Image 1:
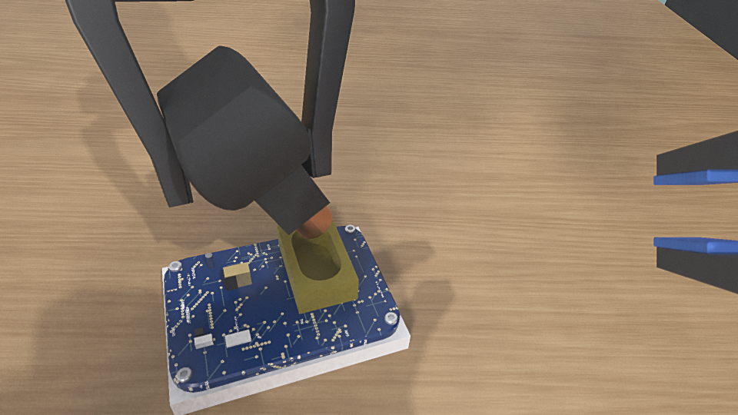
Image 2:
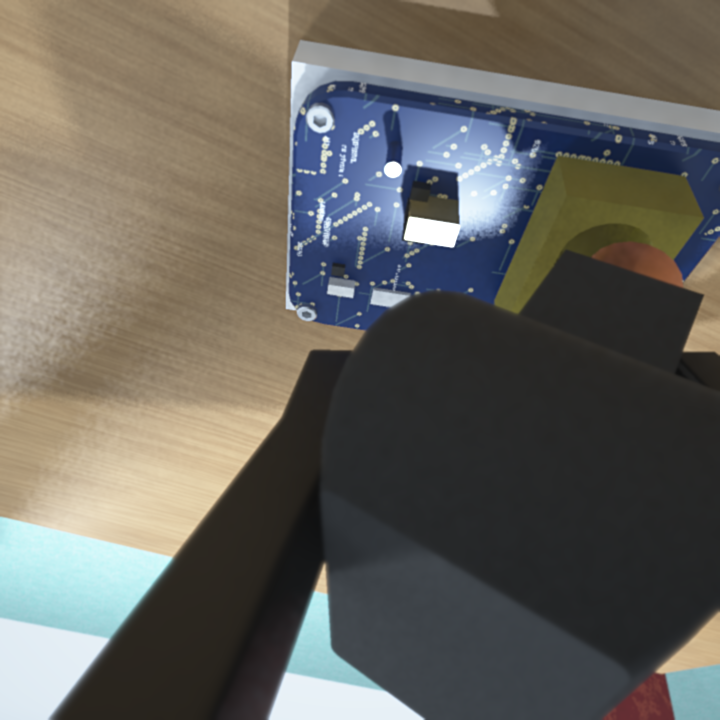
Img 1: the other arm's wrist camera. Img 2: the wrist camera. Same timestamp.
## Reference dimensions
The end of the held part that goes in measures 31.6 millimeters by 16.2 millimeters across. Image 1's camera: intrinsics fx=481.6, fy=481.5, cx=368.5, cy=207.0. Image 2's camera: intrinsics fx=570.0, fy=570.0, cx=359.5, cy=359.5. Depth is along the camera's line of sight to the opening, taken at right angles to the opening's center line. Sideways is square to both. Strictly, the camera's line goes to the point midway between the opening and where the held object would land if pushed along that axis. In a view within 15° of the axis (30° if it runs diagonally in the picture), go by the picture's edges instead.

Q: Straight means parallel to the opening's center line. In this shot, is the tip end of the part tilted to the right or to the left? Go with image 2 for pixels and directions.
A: It's tilted to the right.

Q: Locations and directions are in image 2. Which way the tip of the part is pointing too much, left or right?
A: It points too much to the right.

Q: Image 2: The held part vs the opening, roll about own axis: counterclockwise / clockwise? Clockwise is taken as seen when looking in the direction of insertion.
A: Counterclockwise

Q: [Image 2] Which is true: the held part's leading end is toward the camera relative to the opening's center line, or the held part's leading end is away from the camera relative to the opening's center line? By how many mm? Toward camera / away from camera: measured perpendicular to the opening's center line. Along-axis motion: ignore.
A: 7 mm toward

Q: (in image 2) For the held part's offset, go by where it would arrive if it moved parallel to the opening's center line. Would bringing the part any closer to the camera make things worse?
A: Yes

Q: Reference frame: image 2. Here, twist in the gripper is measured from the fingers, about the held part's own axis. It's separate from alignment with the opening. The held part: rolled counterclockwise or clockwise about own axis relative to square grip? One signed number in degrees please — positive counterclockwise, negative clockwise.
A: -1.6

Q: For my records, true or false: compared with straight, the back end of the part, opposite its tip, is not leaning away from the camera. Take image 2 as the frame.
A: True
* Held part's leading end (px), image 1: (310, 214)
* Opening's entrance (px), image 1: (315, 251)
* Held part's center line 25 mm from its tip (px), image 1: (277, 177)
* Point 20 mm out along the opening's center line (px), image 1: (314, 218)
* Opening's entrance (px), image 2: (587, 286)
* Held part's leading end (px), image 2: (618, 313)
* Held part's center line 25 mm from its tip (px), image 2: (573, 397)
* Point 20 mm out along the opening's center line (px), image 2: (603, 360)
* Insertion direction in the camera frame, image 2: [0.09, -0.78, 0.62]
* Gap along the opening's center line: 15 mm
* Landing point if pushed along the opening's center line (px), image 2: (603, 258)
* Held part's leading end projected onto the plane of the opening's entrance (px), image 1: (310, 239)

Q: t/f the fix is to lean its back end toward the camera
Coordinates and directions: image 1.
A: false

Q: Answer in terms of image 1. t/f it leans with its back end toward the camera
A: true
